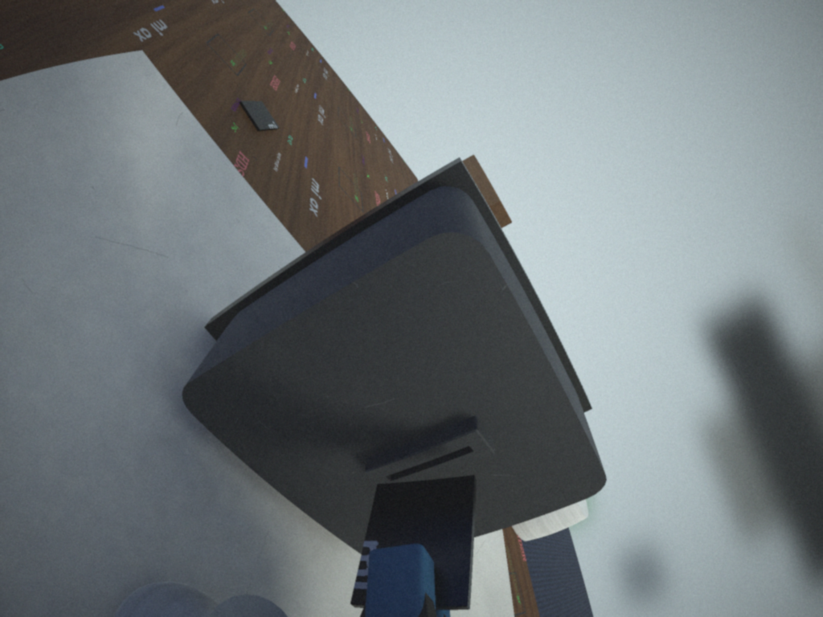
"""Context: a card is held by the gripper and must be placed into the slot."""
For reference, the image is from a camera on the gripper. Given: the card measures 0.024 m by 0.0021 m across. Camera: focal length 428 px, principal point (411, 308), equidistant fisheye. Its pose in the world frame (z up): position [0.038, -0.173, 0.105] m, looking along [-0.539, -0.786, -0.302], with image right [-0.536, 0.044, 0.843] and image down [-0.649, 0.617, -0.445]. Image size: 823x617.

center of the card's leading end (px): (425, 482)
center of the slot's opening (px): (428, 464)
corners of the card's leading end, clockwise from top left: (377, 483), (474, 474), (476, 479), (380, 488)
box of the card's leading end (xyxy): [377, 474, 476, 488]
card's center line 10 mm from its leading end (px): (420, 517)
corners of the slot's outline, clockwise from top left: (385, 476), (469, 445), (473, 451), (390, 481)
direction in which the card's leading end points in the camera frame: [0.13, -0.52, 0.84]
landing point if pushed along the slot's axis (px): (426, 461)
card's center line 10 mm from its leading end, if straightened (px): (424, 516)
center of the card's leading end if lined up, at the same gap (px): (427, 485)
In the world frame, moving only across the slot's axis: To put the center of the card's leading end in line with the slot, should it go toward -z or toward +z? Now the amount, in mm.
0.3 mm -z
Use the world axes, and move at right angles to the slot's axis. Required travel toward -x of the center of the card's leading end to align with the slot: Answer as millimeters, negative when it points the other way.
1.2
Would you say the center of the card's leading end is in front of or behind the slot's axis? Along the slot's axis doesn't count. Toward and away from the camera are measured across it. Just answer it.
in front
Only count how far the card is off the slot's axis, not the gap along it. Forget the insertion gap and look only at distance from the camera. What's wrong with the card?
Too close to the camera.
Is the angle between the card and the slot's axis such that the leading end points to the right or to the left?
right
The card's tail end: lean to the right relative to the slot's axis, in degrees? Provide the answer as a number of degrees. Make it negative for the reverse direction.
-4
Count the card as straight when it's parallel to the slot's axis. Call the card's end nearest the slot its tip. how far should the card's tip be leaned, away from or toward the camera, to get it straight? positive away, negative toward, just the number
+2°
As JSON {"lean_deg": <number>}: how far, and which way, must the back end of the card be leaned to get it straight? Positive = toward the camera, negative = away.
{"lean_deg": 2}
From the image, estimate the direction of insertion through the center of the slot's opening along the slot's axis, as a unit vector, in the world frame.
[-0.18, -0.98, 0.00]
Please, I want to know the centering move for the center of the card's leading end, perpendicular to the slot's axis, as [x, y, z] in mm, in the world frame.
[-1.2, 0.2, -0.3]
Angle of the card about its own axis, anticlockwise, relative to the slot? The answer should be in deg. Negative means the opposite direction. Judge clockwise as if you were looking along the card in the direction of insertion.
-14
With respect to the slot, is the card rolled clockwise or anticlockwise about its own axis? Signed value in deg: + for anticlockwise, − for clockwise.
-14
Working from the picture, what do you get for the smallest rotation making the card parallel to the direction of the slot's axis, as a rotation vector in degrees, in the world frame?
[5, -1, 0]
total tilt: 5°
